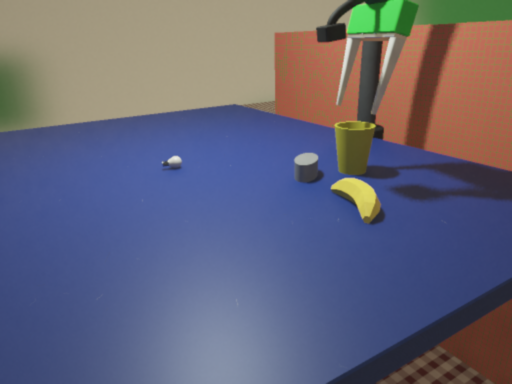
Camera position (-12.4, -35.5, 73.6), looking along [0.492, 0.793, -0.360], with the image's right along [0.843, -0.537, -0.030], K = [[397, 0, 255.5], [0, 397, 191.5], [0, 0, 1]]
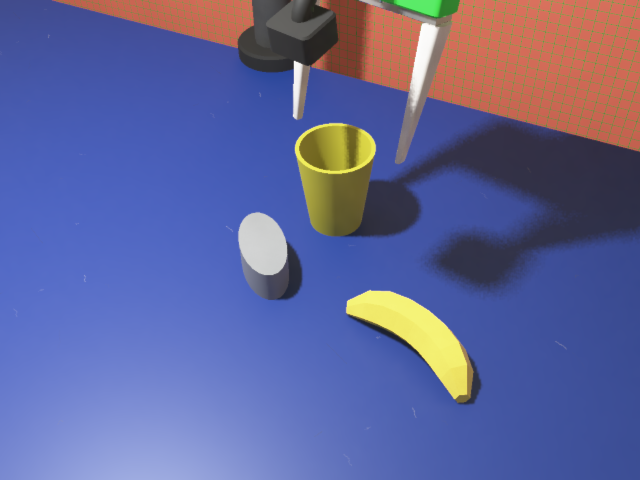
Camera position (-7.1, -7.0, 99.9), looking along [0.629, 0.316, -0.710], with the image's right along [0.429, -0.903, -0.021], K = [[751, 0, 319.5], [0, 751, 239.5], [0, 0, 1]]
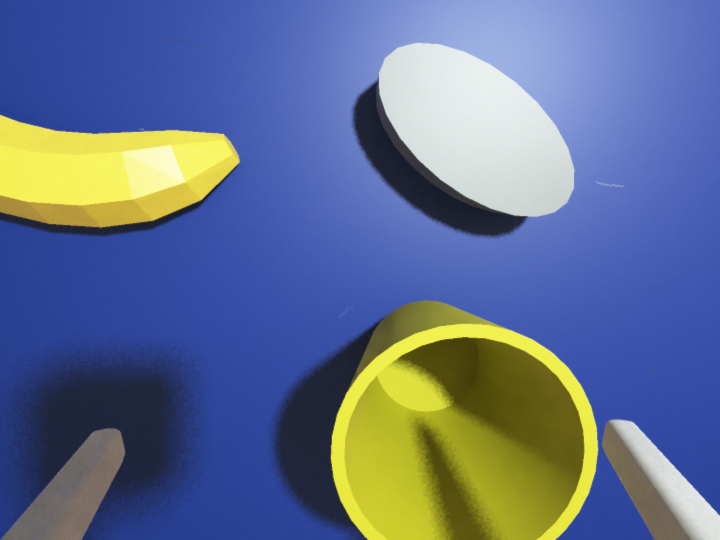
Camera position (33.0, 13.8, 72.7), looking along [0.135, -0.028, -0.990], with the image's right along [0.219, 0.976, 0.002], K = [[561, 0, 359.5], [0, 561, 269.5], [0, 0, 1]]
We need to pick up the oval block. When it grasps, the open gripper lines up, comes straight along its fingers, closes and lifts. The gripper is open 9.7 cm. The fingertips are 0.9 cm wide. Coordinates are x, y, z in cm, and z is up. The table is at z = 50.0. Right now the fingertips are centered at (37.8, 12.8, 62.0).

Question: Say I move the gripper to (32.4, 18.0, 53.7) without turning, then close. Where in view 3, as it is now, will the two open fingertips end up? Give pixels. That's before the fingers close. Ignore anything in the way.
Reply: (333, 147) and (625, 142)

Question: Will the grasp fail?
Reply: Yes
